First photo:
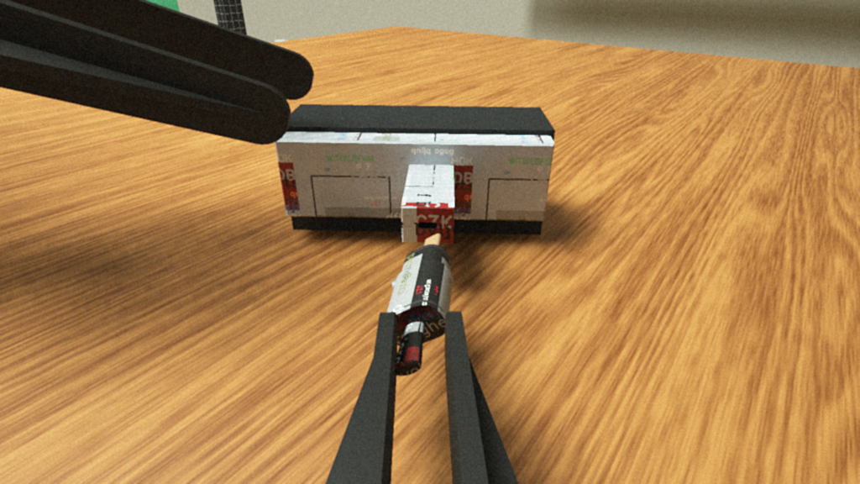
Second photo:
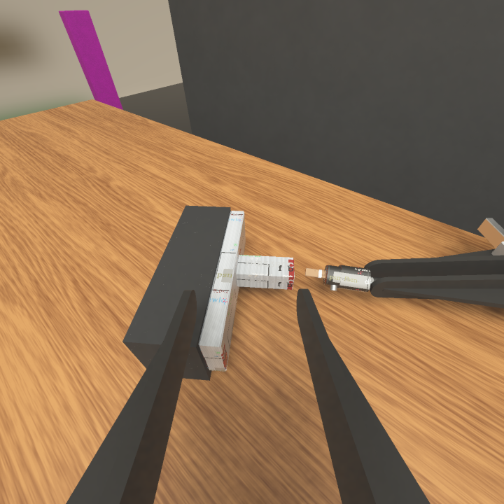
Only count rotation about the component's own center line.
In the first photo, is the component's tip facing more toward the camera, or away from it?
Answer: Away
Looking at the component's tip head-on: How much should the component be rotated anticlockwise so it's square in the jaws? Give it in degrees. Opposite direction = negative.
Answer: 32
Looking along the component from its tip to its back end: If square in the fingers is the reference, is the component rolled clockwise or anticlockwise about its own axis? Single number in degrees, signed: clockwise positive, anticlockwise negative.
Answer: 32
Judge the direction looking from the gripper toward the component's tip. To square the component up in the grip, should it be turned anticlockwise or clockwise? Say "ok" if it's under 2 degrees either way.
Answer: Clockwise
